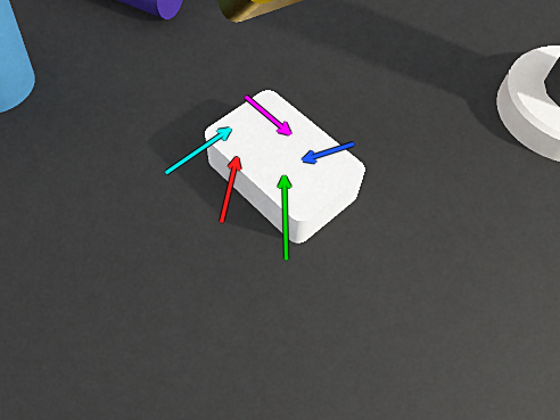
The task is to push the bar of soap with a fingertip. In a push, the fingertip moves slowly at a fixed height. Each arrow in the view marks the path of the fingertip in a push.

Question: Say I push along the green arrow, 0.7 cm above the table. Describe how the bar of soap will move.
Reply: It slides, and turns counterclockwise by about 15° (seen from above).
